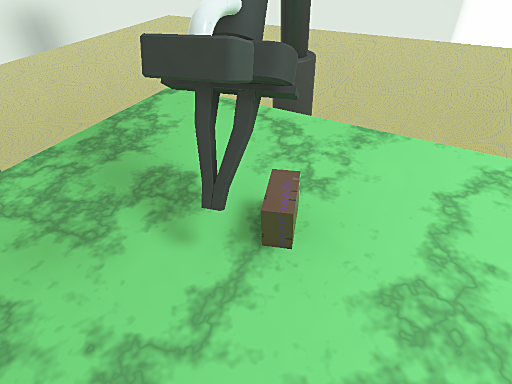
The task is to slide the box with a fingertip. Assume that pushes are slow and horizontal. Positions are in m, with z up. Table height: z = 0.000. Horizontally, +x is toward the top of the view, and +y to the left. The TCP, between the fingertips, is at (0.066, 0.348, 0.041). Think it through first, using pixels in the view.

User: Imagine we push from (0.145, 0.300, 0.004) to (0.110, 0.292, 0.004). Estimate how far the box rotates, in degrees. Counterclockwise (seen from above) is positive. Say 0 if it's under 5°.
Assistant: Center of mass: (281, 207)
Path: (267, 184) to (275, 205)
The line of the push goes through the center of mass.
That leaves almost no lever to turn it.
Answer: 0
